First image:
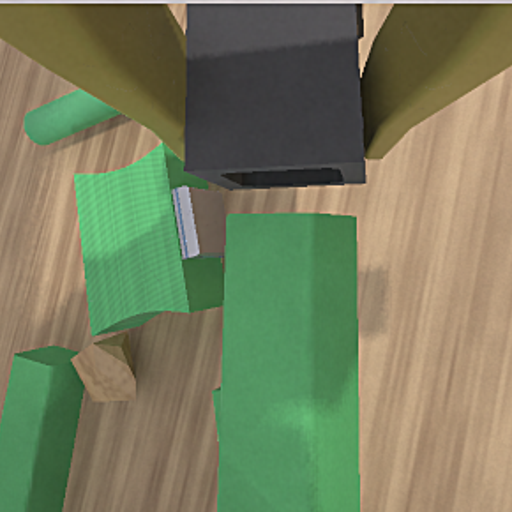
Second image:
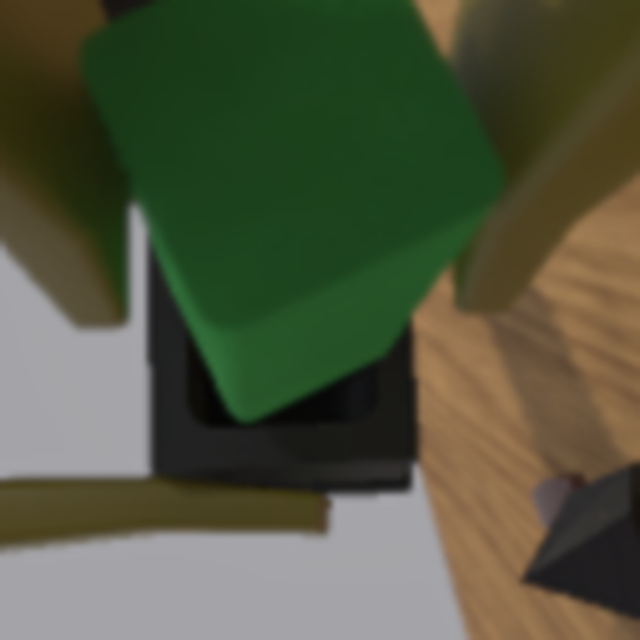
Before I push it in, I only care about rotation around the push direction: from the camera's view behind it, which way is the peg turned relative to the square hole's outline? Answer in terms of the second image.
Counterclockwise
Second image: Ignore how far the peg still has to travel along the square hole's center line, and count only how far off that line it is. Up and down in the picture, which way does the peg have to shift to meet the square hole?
Down
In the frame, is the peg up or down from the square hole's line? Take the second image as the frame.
It's up from the line in the frame.
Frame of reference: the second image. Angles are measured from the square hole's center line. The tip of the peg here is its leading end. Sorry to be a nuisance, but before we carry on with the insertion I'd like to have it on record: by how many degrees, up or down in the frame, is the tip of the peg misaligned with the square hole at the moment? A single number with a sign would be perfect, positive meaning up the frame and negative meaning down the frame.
+2°
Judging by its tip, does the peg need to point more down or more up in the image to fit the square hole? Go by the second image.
down
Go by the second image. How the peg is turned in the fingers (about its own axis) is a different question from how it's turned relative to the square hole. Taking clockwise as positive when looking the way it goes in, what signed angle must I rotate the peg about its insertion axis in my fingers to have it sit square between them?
24°
